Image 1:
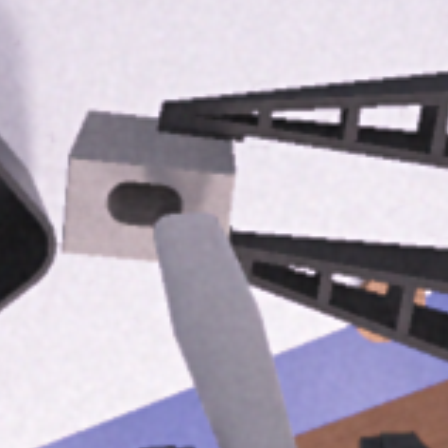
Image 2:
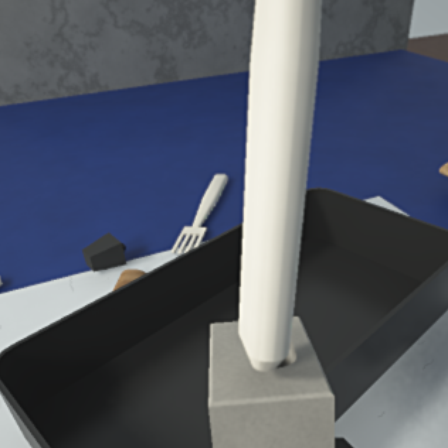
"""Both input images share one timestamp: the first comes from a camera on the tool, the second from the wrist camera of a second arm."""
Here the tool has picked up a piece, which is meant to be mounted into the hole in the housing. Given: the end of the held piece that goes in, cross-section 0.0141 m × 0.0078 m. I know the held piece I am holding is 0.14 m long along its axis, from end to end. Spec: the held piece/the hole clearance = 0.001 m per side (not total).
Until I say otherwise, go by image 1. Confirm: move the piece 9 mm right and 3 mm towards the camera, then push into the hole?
No. That move goes the wrong way. Tilt the piece's back end 5.8° left and 5.7° away from the camera, pivoting on its leading end. Twist it 9.3° clockwise, as seen from its back end. Move the piece 9 mm left and 3 mm towards the camera. Then guide it straight in.

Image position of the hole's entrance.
(144, 204)

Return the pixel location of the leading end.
(185, 226)

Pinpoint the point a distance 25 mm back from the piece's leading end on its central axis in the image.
(198, 266)

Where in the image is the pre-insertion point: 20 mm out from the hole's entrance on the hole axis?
(138, 243)

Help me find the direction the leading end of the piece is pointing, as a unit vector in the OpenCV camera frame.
[-0.16, -0.20, 0.97]

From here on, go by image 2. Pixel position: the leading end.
(261, 358)

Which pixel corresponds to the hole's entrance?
(271, 349)

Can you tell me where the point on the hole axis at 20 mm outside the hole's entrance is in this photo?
(266, 258)

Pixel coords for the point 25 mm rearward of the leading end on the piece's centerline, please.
(270, 234)

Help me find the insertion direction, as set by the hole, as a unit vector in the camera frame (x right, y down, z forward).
[0.07, 0.94, 0.34]

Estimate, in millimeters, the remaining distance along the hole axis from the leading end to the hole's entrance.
3 mm

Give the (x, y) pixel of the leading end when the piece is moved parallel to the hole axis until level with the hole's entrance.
(262, 371)

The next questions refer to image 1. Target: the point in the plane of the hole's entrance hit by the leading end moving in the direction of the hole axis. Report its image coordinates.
(185, 221)

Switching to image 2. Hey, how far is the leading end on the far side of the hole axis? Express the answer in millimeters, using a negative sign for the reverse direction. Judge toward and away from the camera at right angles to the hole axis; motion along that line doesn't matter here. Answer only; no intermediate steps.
-9

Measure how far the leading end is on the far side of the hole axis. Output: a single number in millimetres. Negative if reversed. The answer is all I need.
-9
